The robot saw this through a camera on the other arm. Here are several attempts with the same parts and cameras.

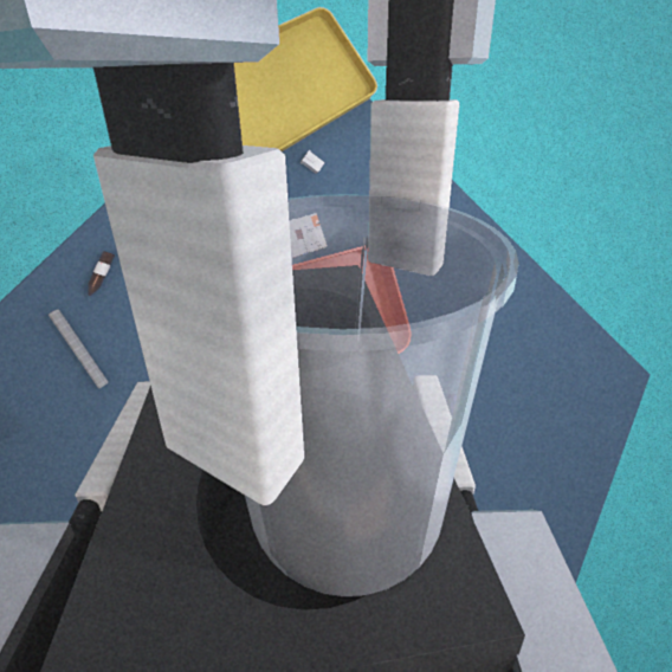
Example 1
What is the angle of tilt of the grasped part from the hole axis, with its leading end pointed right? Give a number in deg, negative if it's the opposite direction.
0

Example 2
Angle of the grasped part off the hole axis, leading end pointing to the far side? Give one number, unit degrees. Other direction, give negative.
0

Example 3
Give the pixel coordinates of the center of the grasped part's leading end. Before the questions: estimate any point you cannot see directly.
[345, 482]

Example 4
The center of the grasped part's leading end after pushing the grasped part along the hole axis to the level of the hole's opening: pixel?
[345, 484]

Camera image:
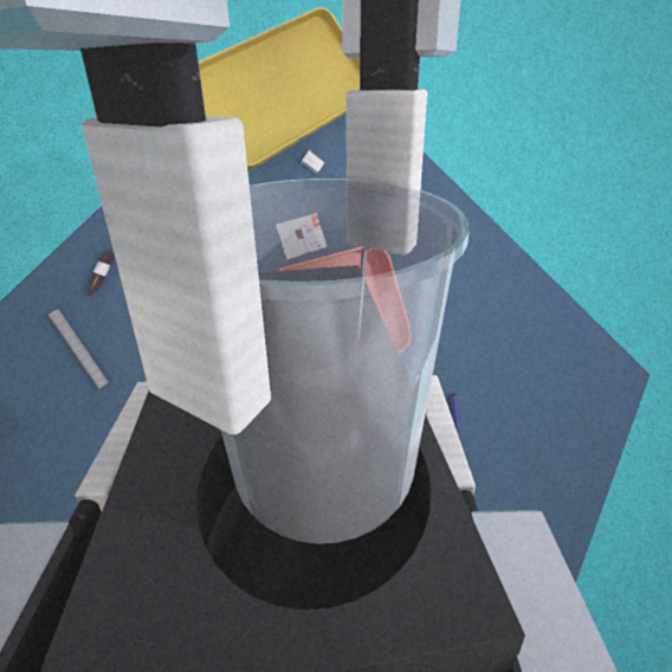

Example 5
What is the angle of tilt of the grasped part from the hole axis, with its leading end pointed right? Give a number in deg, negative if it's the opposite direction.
0

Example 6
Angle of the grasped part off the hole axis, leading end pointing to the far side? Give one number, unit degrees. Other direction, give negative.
0

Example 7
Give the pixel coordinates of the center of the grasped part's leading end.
[324, 448]

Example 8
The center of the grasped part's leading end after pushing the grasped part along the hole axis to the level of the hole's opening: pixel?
[324, 454]
